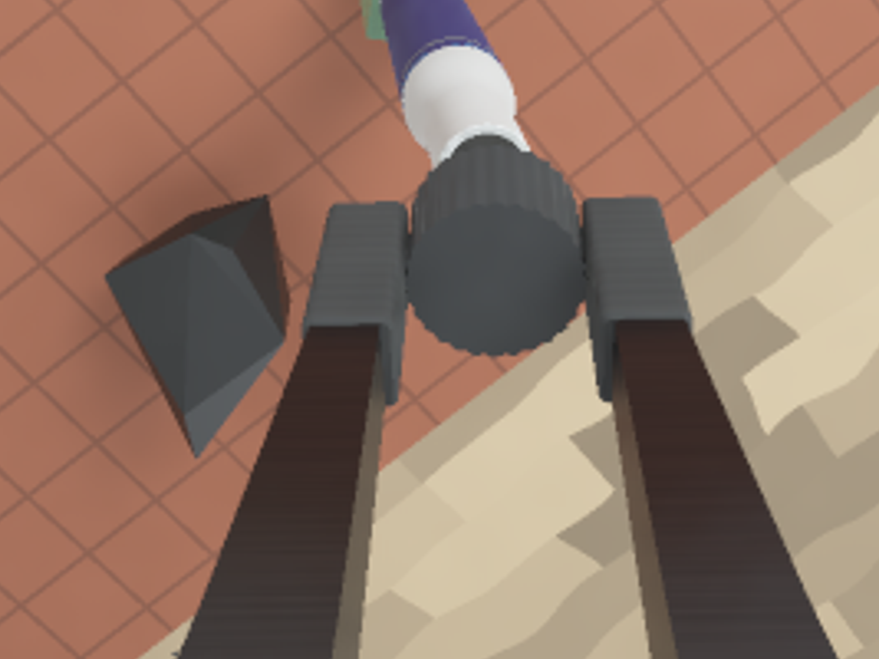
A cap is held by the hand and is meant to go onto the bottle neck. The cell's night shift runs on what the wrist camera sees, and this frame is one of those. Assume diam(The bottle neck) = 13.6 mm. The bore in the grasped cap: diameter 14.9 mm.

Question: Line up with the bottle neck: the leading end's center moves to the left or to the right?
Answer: Right

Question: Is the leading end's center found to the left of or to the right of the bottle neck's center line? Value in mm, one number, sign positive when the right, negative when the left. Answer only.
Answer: -1.1

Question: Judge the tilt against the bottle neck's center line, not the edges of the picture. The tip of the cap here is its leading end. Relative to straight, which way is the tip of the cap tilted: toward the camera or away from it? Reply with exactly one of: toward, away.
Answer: toward

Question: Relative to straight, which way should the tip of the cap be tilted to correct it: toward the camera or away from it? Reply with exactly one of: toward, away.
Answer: away

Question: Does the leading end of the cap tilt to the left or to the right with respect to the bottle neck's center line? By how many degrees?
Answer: 10 degrees right
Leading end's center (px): [494, 218]
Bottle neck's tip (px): [485, 172]
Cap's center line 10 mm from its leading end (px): [495, 265]
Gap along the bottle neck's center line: 15.5 mm
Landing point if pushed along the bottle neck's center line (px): [477, 173]
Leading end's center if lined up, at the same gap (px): [503, 217]
